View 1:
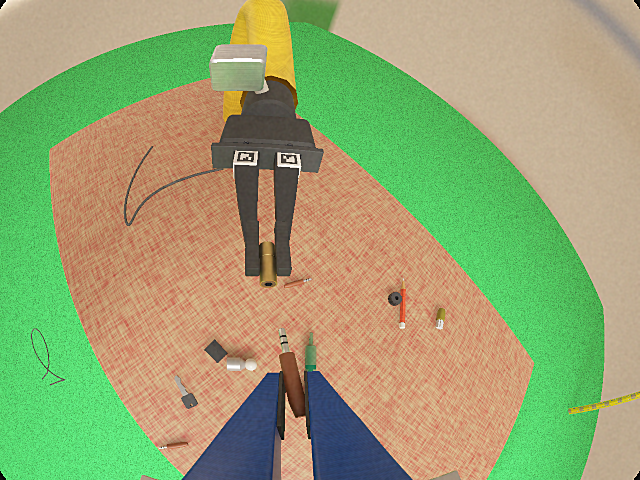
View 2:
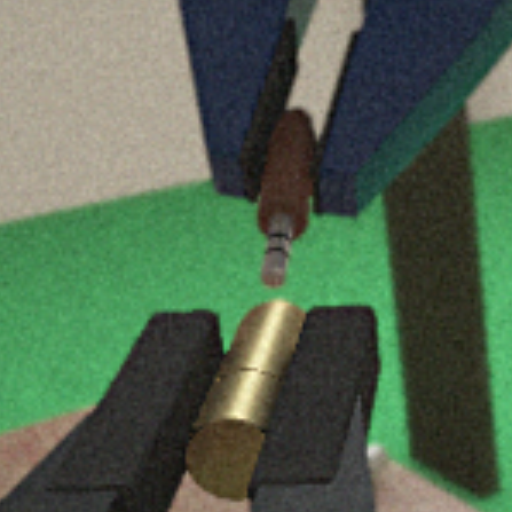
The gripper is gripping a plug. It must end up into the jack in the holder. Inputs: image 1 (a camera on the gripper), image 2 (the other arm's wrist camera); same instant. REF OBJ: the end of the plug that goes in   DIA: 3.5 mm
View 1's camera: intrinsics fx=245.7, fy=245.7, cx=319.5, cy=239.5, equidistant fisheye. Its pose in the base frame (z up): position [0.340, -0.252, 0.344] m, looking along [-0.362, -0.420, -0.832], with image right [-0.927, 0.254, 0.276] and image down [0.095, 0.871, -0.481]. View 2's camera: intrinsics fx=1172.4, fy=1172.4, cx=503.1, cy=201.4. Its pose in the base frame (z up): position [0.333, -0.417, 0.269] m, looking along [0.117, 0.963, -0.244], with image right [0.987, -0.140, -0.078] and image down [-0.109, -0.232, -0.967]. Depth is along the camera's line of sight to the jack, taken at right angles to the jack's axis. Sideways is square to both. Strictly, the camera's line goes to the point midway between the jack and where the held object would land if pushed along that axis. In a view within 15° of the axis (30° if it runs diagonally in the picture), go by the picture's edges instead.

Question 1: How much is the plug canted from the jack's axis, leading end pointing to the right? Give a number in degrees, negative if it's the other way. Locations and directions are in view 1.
-5
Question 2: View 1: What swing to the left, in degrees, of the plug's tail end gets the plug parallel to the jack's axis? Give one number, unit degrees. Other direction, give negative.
5
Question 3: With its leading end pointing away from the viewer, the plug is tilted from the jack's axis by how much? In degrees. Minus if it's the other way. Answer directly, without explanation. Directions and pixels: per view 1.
11
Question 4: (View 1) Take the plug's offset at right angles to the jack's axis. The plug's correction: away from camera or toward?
Toward the camera.
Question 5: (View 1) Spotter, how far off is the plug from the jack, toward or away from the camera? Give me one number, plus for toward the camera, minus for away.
-4.1 mm
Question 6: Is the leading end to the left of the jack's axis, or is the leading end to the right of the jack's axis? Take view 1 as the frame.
Right
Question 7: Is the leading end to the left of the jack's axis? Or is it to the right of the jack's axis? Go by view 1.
Right
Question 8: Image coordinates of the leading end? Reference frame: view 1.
[281, 328]
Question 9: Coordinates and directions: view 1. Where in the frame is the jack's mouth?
[268, 284]
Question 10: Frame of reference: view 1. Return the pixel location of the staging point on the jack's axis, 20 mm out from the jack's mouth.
[270, 321]
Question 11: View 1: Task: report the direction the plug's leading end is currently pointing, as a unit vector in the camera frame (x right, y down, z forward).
[-0.25, -0.67, 0.70]
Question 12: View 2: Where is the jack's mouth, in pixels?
[278, 337]
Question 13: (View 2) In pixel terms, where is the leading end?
[273, 280]
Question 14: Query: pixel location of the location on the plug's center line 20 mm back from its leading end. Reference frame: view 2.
[285, 198]
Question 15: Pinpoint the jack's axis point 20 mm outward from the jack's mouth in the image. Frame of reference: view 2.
[306, 262]
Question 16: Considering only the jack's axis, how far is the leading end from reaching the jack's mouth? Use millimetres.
22.9 mm
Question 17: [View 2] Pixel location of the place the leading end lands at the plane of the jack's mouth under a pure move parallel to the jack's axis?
[236, 368]
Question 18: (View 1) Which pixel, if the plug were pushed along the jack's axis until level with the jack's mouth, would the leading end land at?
[278, 287]
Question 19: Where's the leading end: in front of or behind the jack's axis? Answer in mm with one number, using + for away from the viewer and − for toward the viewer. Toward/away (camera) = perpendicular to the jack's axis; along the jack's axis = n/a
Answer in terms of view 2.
5.5
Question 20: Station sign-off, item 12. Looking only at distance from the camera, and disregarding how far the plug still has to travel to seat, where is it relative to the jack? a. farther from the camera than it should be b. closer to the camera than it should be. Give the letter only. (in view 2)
a
